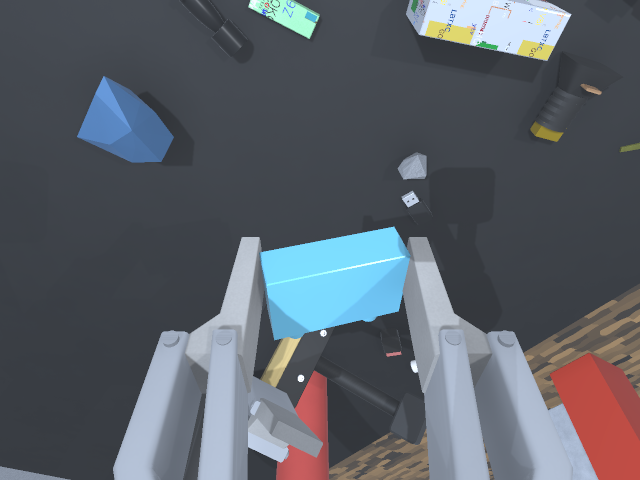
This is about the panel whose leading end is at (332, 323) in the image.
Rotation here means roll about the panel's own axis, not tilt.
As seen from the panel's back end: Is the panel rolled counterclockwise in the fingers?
Yes
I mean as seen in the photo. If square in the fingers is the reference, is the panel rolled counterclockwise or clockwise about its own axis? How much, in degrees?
Counterclockwise, 15.2 degrees
